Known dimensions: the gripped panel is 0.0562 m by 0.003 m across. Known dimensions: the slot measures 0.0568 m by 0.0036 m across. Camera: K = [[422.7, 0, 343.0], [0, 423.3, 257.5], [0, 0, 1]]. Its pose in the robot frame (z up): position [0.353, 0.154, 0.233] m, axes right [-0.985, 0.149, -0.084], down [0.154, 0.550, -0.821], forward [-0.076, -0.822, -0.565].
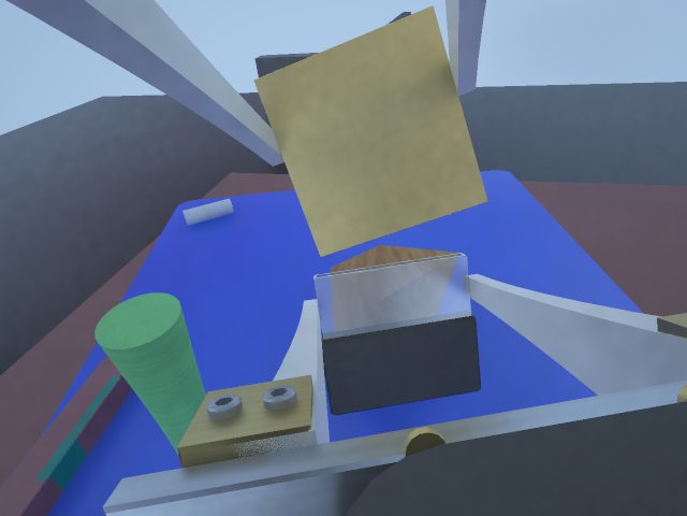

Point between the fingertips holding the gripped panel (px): (366, 120)
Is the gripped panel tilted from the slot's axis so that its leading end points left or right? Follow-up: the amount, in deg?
Right, 12°
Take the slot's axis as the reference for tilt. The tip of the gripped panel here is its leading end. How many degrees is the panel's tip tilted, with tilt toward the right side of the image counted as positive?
12°
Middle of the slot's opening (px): (389, 265)
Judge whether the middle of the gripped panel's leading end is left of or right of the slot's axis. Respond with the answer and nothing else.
Right
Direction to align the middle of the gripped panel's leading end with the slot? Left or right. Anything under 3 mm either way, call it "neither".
Left
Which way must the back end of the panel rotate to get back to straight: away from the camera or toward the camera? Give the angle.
Away from the camera, 2°
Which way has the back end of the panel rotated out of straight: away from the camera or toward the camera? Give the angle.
Toward the camera, 2°
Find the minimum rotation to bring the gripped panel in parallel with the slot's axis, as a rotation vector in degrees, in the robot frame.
[-1, -11, -5]
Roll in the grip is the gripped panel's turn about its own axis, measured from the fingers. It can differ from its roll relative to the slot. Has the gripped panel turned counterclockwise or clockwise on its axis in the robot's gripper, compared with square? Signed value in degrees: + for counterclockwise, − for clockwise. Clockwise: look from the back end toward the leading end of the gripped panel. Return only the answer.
+3
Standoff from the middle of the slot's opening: 1.7 cm
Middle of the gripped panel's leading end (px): (401, 229)
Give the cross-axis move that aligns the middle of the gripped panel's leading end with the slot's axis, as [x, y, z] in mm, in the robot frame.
[1.0, -20.5, -8.4]
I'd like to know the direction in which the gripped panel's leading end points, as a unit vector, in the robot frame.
[-0.21, 0.39, -0.90]
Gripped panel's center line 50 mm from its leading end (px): (350, 74)
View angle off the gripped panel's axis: 79°
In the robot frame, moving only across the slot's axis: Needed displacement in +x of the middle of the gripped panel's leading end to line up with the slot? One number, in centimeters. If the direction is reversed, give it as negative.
+0.1
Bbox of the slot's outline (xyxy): [316, 253, 463, 277]
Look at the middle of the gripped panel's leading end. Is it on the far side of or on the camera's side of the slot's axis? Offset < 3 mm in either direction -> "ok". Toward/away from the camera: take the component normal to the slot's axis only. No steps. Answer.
Camera's side
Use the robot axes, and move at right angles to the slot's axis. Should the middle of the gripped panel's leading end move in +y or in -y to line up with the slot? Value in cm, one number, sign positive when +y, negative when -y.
-2.0
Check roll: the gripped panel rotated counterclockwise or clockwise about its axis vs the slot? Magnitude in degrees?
Clockwise, 10°
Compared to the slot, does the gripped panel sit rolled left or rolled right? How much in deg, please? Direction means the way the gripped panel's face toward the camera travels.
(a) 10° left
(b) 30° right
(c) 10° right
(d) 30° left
a
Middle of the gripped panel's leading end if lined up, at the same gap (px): (384, 222)
